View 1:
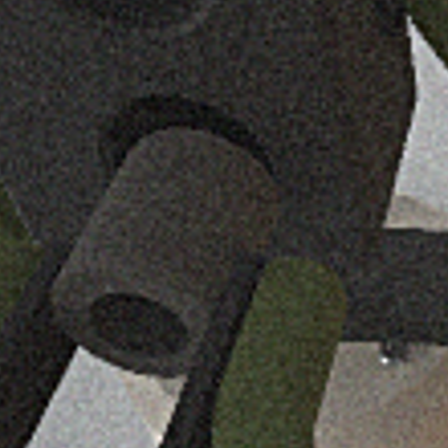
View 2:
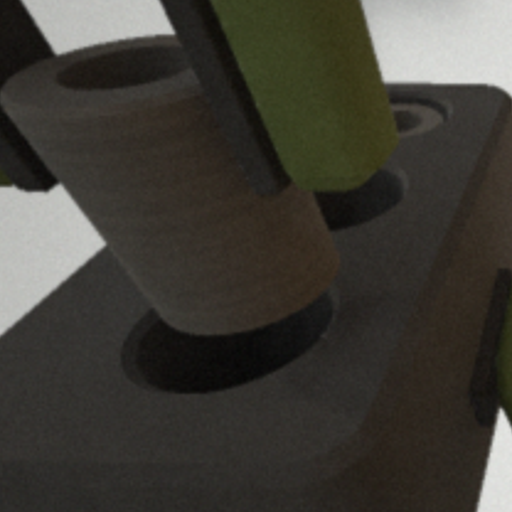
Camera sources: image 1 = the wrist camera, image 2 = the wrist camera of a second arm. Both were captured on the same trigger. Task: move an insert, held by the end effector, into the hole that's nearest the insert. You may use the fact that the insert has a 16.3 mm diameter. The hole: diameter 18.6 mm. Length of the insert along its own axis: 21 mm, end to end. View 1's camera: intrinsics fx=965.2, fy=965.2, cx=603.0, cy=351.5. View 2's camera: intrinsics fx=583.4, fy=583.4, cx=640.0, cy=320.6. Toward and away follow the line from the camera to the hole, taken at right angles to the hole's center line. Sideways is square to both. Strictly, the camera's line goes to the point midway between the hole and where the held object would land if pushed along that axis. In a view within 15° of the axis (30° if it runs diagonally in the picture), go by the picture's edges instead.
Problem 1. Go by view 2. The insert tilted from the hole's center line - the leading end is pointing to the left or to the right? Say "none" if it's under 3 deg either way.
none

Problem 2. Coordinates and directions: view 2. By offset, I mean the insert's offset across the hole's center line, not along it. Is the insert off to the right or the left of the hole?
It's off to the right.
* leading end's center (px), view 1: [204, 189]
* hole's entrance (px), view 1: [190, 169]
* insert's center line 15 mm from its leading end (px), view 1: [159, 284]
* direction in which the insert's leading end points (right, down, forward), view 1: [0.03, -0.75, 0.66]
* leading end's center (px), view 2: [253, 278]
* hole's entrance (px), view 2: [236, 321]
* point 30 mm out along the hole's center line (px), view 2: [43, 8]
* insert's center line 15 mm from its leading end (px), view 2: [172, 138]
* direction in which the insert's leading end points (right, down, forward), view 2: [-0.01, 0.73, 0.68]
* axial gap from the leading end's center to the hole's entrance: 5.0 mm
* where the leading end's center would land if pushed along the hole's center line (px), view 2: [273, 314]
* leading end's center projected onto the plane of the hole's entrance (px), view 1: [217, 162]
